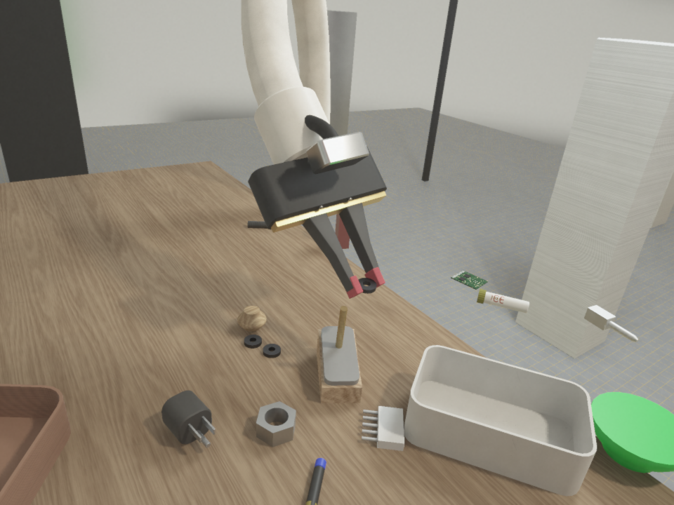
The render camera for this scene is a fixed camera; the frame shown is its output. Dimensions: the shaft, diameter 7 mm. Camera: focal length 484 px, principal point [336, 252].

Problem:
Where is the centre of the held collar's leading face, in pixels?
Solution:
[366, 287]
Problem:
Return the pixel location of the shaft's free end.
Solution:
[343, 308]
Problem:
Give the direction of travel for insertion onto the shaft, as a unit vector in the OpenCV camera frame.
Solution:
[-0.09, 0.78, 0.62]
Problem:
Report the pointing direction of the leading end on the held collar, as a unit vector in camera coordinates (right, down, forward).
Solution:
[-0.10, 0.83, 0.55]
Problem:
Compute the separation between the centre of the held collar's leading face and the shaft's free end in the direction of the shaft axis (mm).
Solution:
8
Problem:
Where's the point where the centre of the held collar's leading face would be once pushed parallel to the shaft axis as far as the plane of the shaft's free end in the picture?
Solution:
[365, 293]
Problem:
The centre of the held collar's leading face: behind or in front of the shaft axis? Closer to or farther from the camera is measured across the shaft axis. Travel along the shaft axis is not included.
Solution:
Behind
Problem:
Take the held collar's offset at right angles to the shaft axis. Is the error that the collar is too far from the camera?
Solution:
Yes
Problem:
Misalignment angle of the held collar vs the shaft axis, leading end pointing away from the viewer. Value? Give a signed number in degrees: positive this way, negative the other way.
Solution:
-4.5
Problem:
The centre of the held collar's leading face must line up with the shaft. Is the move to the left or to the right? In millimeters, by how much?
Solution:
18 mm left
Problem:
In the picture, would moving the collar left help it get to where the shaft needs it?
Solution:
Yes
